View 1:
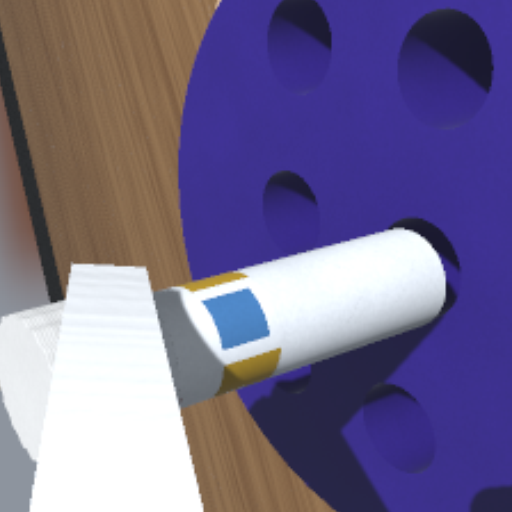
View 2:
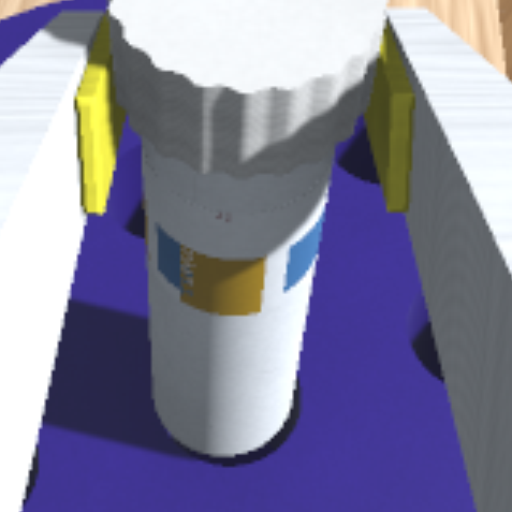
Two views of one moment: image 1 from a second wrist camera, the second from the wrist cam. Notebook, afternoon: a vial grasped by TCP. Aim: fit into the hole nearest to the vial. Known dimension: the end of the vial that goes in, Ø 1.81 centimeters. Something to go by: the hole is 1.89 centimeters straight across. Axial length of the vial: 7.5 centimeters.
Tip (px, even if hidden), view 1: (407, 277)
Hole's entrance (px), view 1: (417, 268)
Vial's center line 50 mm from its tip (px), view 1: (175, 347)
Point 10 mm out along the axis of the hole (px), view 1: (375, 282)
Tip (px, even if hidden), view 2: (222, 391)
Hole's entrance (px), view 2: (230, 396)
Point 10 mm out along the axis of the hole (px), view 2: (228, 361)
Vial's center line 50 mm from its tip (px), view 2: (236, 166)
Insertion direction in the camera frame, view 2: [0.01, 0.64, 0.77]
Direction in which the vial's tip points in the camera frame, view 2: [-0.04, 0.63, 0.78]
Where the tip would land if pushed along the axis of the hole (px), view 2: (223, 399)
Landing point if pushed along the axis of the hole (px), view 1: (417, 273)

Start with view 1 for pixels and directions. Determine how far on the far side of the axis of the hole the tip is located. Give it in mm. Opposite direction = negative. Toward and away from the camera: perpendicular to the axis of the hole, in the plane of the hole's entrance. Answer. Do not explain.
0.4

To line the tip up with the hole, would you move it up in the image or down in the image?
Up

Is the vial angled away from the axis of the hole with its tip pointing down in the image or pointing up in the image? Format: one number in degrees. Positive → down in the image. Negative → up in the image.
1

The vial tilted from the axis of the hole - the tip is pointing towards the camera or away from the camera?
Away

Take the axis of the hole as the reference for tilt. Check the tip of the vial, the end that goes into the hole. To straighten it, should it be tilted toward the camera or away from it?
Toward the camera

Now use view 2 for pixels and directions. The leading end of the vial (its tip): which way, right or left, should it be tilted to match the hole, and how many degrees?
Right, 3°

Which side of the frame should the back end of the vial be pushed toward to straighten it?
Left
